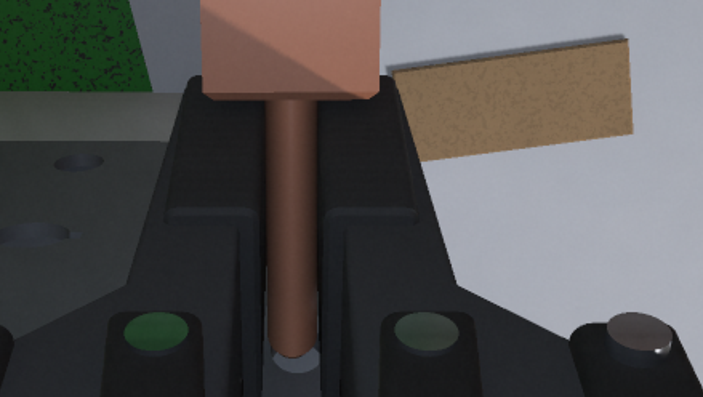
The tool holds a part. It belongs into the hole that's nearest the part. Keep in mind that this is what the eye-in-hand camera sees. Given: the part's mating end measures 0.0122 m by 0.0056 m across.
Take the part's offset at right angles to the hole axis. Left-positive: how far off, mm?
0.6 mm
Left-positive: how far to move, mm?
-0.6 mm
